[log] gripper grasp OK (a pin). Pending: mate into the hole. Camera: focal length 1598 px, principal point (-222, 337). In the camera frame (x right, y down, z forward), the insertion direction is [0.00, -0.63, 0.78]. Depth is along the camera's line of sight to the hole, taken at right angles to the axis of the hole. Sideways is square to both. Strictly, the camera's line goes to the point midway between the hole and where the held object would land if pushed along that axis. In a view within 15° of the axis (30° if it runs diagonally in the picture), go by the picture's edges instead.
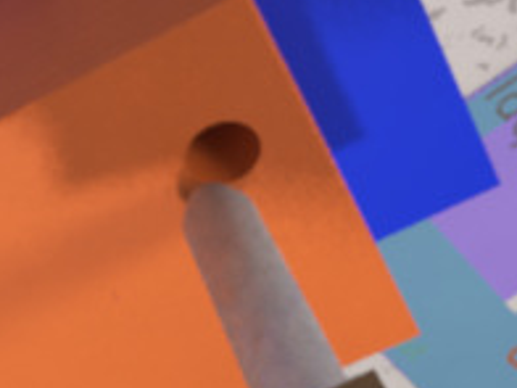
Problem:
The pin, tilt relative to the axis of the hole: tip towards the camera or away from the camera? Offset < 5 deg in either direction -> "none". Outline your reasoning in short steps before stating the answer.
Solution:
If it were straight, the pin would be seen about 37° from end-on
It's seen about 26° from end-on
Its rear end leans 37 - 26 = 11° towards the camera, so its tip points away from the camera
Final answer: away
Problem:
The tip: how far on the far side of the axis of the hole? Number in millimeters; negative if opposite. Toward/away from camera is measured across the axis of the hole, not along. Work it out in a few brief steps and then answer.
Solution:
Tip at (211, 204), hole at (223, 153)
Gap along the axis ≈ 2.8 mm
Pushed straight in, it lands at (206, 190)
Its miss has a component of 28.9 px away from the camera
Scale that way ≈ 6.85 px/mm
Offset = 28.9 / 6.85 = 4.2 mm
Final answer: 4.2
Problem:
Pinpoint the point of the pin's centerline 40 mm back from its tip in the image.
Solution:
(291, 371)
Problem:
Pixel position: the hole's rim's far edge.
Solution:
(233, 181)
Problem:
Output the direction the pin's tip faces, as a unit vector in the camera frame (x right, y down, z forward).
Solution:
[0.05, -0.47, 0.88]
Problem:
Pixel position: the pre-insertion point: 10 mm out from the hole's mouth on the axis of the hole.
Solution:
(242, 201)
